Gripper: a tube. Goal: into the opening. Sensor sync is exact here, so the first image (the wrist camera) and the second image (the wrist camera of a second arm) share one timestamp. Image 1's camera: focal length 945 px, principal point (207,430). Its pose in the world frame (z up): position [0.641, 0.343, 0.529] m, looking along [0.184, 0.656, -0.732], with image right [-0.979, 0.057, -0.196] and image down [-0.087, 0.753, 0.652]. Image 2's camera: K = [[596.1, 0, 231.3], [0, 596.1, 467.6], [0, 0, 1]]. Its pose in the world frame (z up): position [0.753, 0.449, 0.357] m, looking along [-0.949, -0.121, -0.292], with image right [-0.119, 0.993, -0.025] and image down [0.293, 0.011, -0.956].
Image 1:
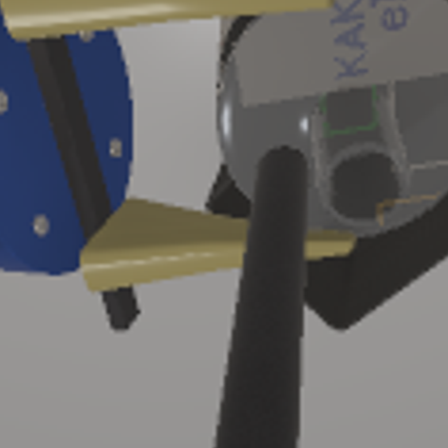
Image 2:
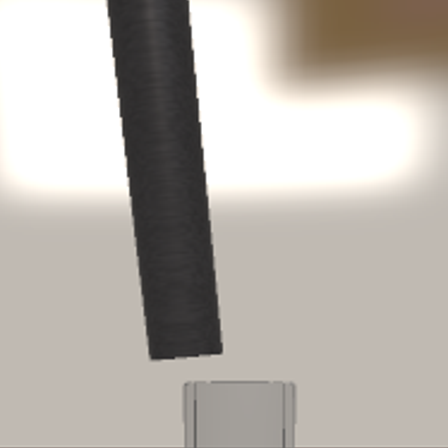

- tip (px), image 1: (282,171)
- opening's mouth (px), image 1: (365,187)
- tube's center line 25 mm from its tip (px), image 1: (277,222)
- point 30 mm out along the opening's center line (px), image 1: (380,261)
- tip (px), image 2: (186,357)
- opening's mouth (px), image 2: (239,382)
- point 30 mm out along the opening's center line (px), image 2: (239,202)
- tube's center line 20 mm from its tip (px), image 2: (170,213)
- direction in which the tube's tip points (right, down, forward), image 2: [0.10, 0.98, 0.18]
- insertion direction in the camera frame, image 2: [0.00, 0.99, 0.13]
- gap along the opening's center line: 3 mm
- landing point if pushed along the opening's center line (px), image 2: (186,380)
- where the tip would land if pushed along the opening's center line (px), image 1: (282,164)
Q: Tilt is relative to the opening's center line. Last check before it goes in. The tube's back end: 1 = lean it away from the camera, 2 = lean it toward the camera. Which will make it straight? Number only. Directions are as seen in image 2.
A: 1
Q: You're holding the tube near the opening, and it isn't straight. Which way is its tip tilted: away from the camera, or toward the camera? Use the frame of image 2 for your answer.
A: away
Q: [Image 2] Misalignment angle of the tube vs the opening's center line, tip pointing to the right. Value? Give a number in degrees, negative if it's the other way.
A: 6
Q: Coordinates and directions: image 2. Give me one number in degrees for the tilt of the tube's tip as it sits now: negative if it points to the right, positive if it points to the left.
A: -6°
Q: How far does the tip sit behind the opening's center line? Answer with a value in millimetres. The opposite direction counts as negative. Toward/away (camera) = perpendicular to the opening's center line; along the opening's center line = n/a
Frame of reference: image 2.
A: -17
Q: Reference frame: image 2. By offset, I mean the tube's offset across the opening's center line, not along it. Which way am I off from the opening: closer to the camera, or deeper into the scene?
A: Closer to the camera.
